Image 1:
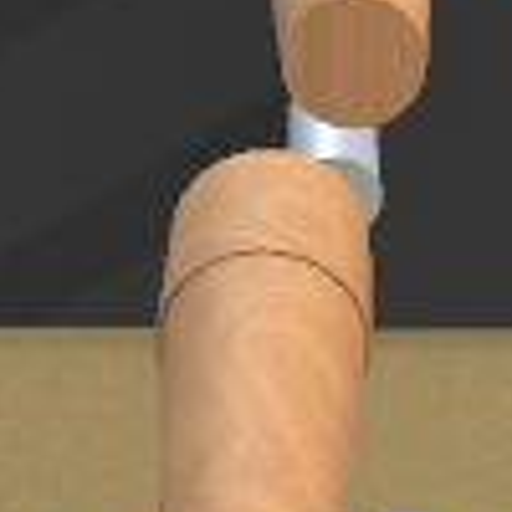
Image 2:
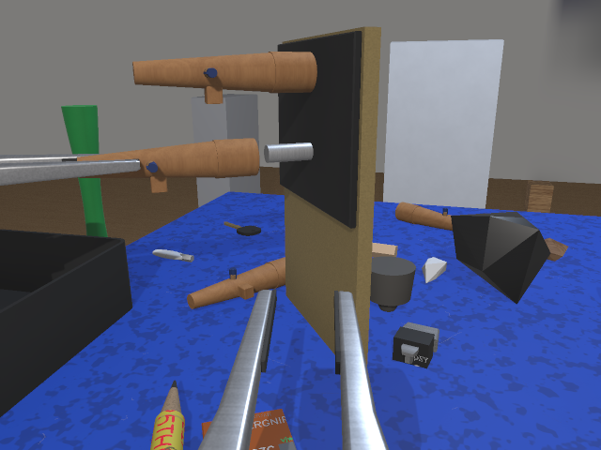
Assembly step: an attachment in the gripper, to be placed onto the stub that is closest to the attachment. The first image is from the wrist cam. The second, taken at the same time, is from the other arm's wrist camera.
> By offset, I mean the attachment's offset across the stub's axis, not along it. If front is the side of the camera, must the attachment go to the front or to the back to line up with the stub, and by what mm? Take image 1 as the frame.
To the front, 2 mm.

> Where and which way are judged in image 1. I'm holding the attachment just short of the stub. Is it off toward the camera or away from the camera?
It's off away from the camera.

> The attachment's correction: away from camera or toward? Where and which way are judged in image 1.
Toward the camera.

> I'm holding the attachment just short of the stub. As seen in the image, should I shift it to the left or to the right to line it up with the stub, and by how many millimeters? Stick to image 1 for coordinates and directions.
To the right, 7 mm

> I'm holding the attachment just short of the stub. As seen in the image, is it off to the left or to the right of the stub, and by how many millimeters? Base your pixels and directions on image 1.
To the left, 7 mm
